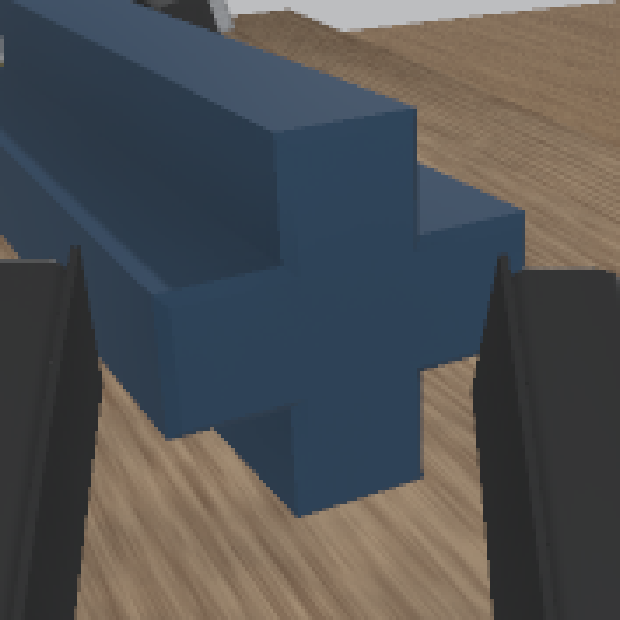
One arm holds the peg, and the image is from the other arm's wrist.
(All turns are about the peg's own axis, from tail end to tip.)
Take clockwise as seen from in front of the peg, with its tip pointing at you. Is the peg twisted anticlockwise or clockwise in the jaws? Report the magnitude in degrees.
clockwise, 16°
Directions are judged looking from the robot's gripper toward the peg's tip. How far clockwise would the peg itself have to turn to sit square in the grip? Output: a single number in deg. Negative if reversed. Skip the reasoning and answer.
+16
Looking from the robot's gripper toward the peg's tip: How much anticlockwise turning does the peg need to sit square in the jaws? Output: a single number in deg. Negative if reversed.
-16
